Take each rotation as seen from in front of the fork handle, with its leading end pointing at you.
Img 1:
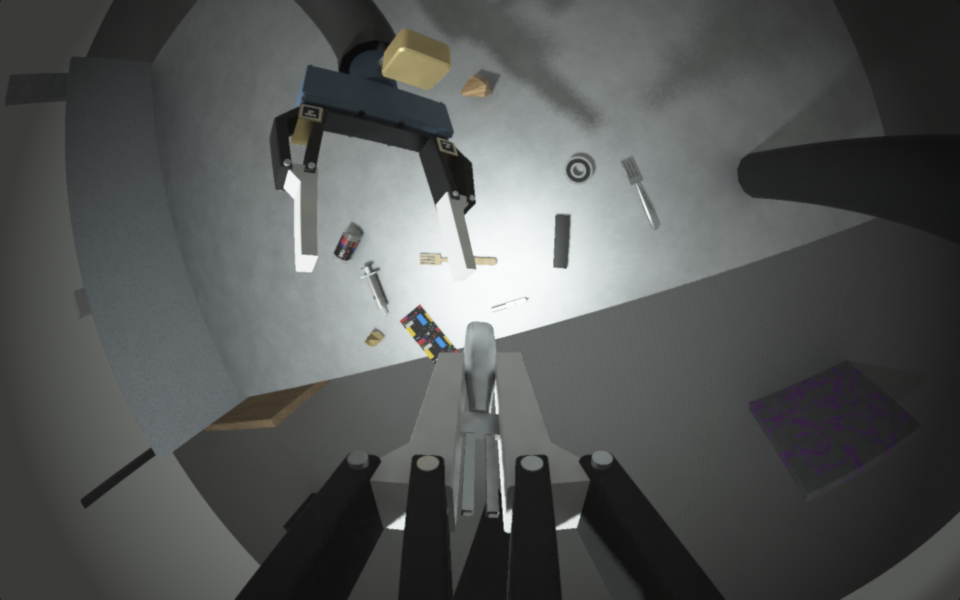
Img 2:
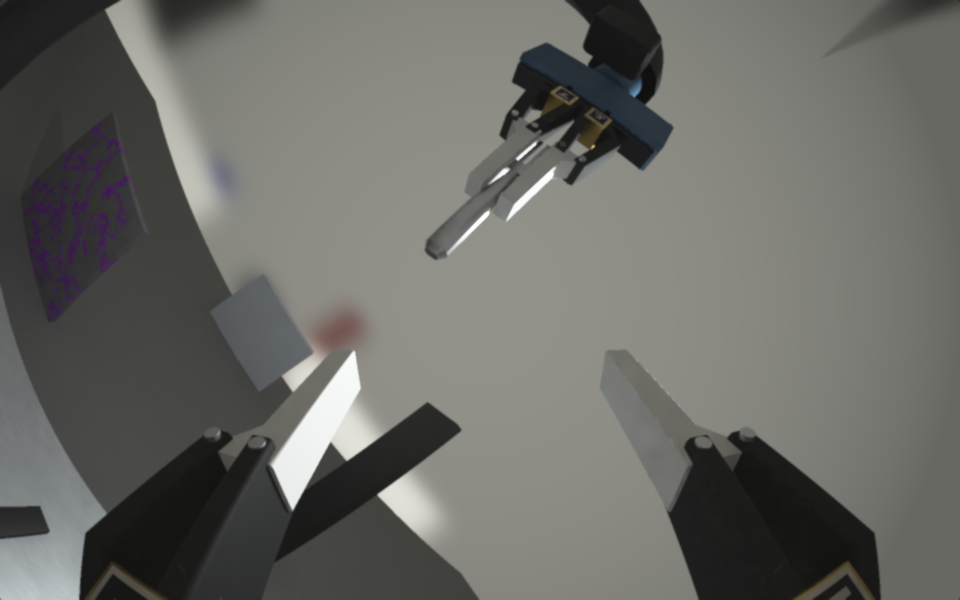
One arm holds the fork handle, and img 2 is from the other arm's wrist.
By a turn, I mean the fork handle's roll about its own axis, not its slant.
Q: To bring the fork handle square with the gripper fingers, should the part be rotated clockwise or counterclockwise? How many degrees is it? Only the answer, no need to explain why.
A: 6° clockwise
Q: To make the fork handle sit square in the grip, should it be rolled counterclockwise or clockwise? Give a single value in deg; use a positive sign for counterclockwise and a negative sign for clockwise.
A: -6
